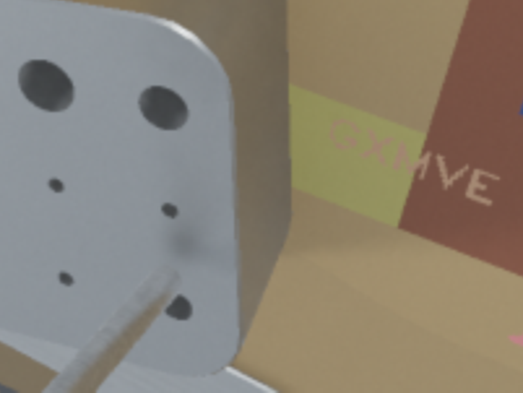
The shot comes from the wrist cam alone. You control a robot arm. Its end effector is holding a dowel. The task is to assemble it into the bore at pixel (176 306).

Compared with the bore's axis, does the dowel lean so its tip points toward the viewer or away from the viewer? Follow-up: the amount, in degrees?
Away, 10 degrees

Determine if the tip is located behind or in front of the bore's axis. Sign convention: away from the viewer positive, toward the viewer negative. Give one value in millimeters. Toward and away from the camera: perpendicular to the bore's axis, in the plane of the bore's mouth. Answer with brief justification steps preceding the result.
Tip at (168, 278), bore at (176, 306)
Gap along the axis ≈ 2.7 mm
Pushed straight in, it lands at (175, 264)
Its miss has a component of 35.9 px toward the viewer
Scale that way ≈ 5.38 px/mm
Offset = 35.9 / 5.38 = 6.7 mm
Answer: -6.7

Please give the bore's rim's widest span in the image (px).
36 px

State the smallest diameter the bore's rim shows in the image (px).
25 px

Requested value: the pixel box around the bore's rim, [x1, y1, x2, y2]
[159, 291, 193, 320]

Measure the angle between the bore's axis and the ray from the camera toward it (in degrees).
48 degrees

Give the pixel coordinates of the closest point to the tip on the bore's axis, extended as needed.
(169, 320)
